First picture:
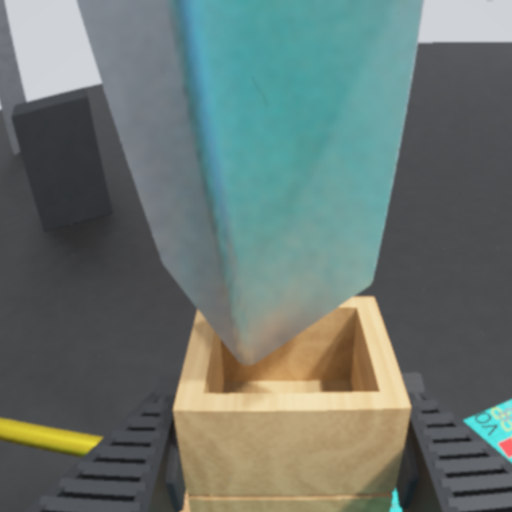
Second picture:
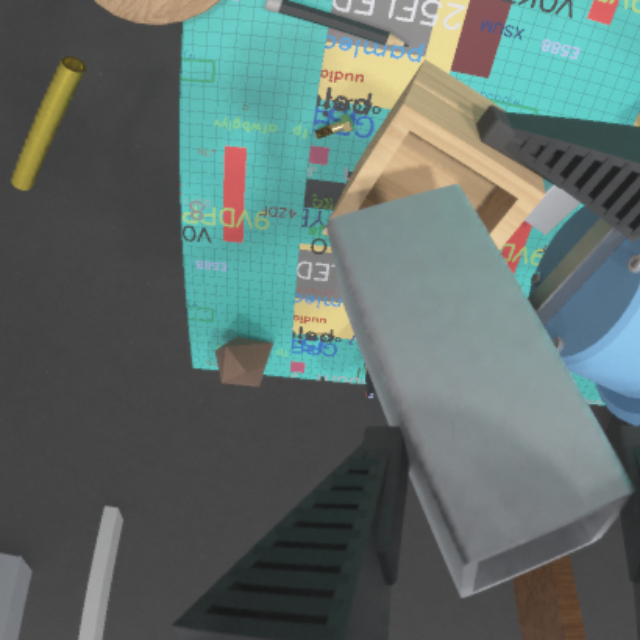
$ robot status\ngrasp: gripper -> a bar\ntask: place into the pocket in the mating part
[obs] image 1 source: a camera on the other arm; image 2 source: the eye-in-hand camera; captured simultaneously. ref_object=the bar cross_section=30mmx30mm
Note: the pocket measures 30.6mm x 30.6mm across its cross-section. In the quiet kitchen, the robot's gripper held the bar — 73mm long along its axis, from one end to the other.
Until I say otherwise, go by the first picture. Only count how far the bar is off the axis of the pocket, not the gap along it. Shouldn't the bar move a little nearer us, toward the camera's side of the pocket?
Yes
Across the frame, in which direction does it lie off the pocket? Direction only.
left
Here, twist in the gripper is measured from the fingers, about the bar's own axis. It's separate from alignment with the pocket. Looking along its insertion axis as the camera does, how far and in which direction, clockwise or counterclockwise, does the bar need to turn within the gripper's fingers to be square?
It needs to turn 4° counterclockwise in the fingers.
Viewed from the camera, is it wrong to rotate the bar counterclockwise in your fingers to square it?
No
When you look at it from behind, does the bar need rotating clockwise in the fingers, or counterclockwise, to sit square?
counterclockwise
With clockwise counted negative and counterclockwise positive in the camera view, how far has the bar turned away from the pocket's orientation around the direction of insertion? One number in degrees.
+36°
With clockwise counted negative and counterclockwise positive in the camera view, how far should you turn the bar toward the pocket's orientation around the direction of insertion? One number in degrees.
-36°
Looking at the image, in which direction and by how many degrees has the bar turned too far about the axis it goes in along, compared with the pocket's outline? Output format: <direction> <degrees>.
counterclockwise 36
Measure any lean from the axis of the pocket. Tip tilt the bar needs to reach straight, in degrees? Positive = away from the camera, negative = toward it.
-31°
